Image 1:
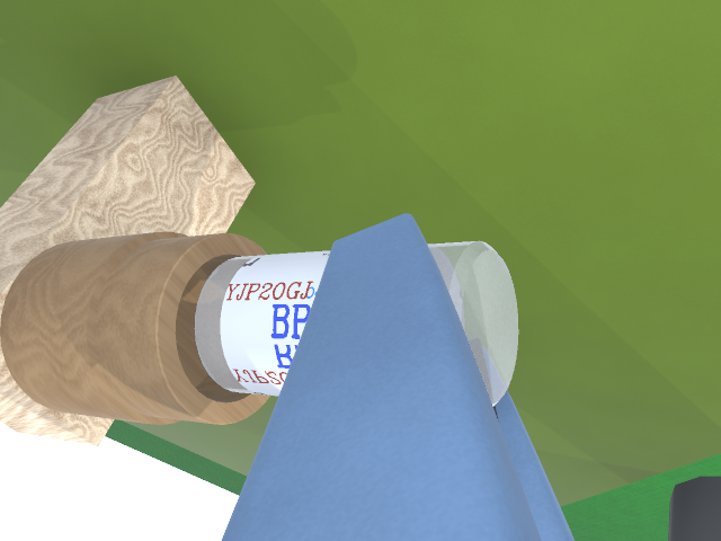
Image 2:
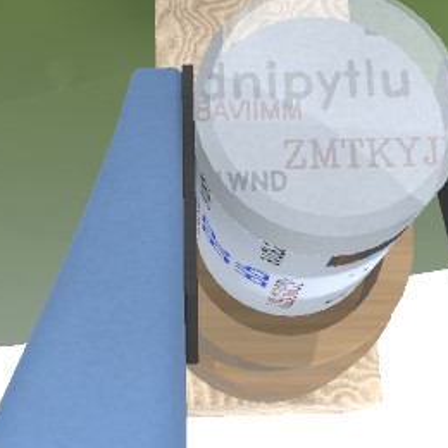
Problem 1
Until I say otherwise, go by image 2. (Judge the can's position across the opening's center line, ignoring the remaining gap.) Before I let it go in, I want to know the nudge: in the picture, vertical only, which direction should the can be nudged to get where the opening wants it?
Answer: Down
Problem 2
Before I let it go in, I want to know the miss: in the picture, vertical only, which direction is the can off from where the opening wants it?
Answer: Up
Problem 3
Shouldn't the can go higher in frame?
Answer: No
